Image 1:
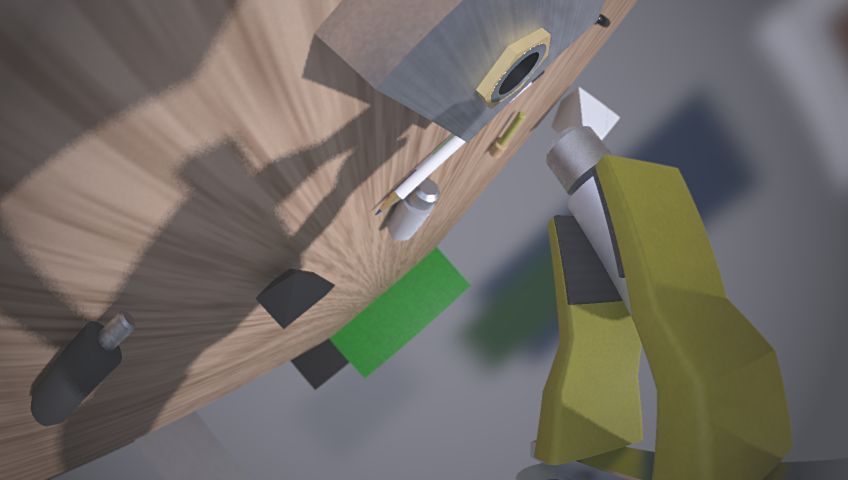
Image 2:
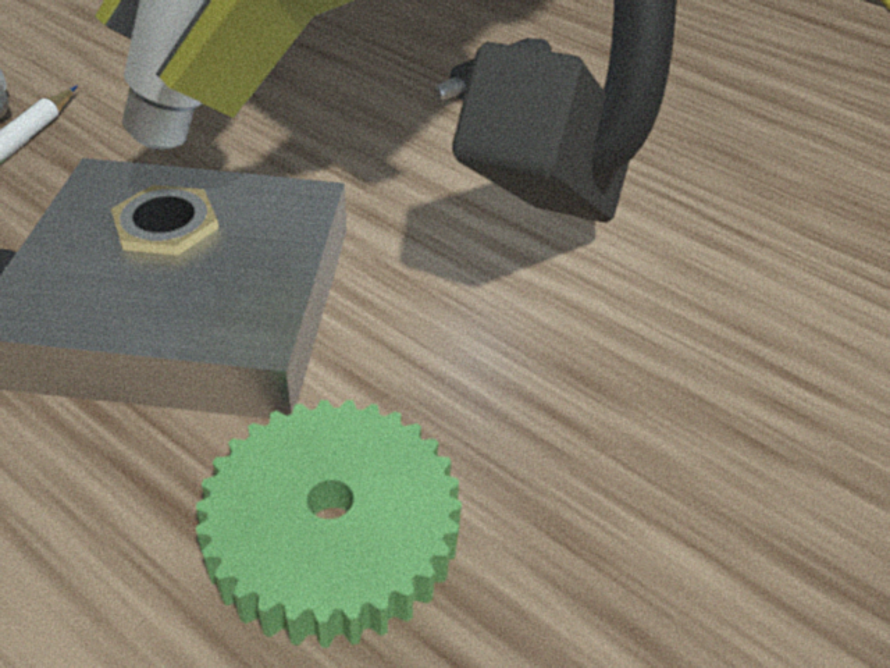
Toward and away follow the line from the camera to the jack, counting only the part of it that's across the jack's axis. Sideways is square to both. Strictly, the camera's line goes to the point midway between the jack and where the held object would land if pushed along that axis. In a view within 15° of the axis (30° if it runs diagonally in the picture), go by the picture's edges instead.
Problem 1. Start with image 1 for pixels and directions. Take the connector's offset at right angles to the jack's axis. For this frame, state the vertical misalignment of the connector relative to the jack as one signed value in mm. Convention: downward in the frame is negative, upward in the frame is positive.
-4.0 mm

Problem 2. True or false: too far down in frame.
True

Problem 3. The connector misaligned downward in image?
Yes

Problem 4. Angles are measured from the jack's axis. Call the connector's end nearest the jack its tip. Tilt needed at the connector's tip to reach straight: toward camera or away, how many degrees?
Toward, 21°

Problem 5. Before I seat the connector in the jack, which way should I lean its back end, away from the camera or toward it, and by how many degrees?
Away from the camera, by 21 degrees.

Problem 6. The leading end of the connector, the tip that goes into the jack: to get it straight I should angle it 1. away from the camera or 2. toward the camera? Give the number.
2
